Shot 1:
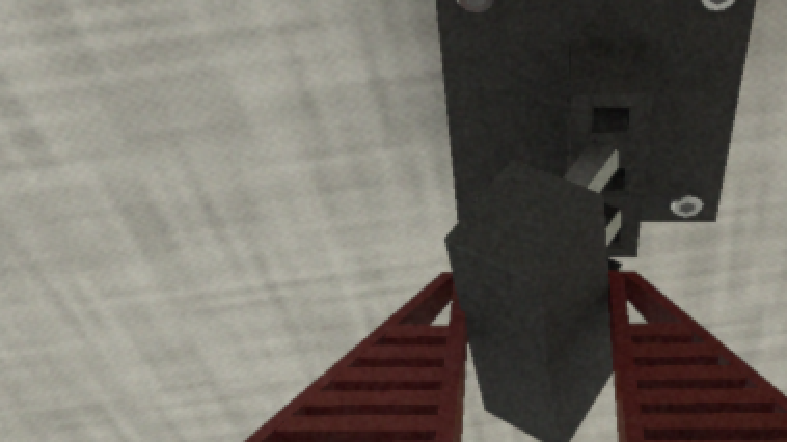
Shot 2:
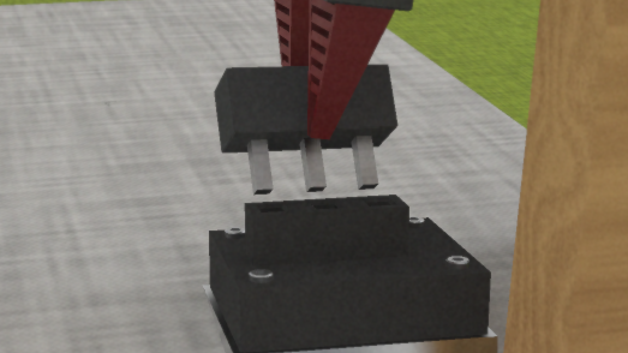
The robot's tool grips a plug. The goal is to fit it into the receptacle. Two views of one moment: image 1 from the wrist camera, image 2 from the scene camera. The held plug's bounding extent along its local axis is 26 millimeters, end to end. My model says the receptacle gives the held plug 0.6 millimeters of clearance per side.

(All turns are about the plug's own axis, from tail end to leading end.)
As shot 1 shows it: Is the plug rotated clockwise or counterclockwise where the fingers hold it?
counterclockwise
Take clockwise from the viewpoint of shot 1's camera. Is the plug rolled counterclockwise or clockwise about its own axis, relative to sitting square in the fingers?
counterclockwise
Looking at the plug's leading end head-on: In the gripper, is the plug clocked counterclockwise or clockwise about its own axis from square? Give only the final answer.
clockwise
